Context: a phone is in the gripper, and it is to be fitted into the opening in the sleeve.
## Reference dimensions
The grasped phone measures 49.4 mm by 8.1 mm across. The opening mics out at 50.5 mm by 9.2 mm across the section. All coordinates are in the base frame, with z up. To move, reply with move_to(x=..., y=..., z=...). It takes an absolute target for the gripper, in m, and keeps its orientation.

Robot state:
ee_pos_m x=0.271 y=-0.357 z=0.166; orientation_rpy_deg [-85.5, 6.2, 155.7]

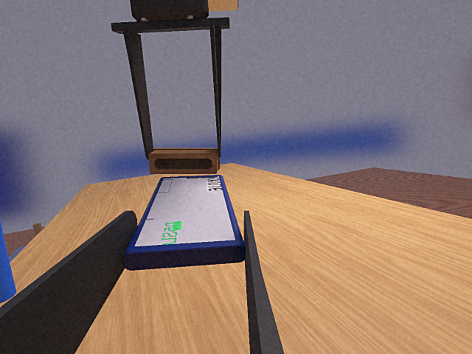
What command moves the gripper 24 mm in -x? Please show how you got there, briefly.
Now at x=0.271 y=-0.357 z=0.166
Move by x=-0.024 y=0.000 z=0.000
x: 0.271 - 0.024 = 0.247
y: -0.357 + 0.000 = -0.357
z: 0.166 + 0.000 = 0.166
So: move_to(x=0.247, y=-0.357, z=0.166)
